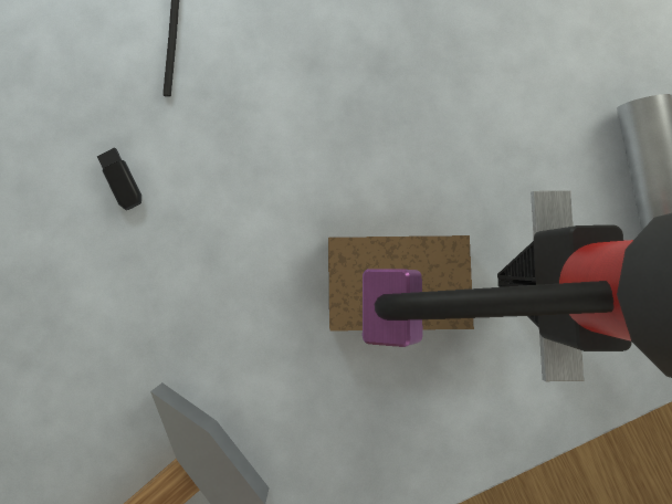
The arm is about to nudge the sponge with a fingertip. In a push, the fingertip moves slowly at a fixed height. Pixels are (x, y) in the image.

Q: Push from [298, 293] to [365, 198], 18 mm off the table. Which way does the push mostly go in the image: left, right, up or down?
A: up

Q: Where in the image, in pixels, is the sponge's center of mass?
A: [397, 282]

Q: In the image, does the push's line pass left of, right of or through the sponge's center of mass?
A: Left of it

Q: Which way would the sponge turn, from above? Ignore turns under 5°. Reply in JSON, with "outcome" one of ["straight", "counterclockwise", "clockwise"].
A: {"outcome": "clockwise"}
